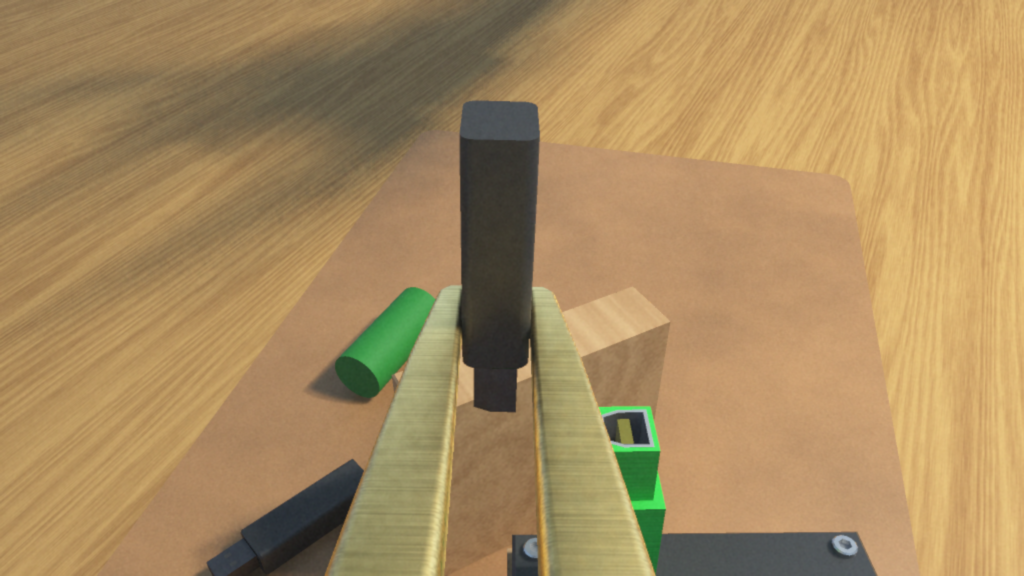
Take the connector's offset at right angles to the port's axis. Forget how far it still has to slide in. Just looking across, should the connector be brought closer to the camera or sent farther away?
farther away

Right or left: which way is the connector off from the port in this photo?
It's off to the left.

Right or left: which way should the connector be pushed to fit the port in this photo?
It should be pushed to the right.

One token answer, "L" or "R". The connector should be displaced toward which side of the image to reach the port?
R

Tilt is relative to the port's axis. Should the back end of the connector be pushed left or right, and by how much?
Left, 2°
